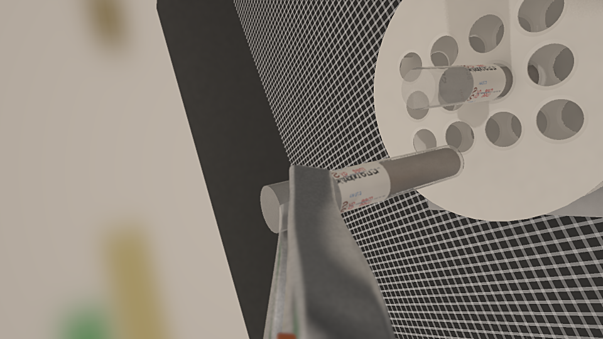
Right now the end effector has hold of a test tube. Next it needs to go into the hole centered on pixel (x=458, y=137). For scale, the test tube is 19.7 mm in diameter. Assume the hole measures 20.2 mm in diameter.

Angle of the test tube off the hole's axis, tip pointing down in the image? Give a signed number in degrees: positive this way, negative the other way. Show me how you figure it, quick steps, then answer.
Tip at [449, 161]
50 mm back along its center line: [386, 178]
If it were straight, that would be at [386, 178]
The difference has a component of 0.0 px down in the image
At about 1.99 px/mm, that's 0.0 / 1.99 = 0.0 mm
Its back end leans asin(0.0 / 50) = 0° that way
Answer: 0
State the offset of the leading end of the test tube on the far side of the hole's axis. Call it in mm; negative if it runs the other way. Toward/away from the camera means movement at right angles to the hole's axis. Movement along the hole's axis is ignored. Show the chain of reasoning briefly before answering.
Tip at [449, 161], hole at [458, 137]
Gap along the axis ≈ 26.2 mm
Pushed straight in, it lands at [476, 154]
Its miss has a component of 12.7 px towards the camera
Scale that way ≈ 1.48 px/mm
Offset = 12.7 / 1.48 = 8.6 mm
Answer: -8.6
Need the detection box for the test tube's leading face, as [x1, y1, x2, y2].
[436, 146, 463, 176]
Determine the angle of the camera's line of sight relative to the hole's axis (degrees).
35°
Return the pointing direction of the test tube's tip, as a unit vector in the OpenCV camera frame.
[0.85, -0.18, 0.49]
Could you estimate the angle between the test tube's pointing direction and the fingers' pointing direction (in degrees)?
62°
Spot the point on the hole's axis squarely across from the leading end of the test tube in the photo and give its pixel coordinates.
[431, 142]
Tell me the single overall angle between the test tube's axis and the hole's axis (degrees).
0°
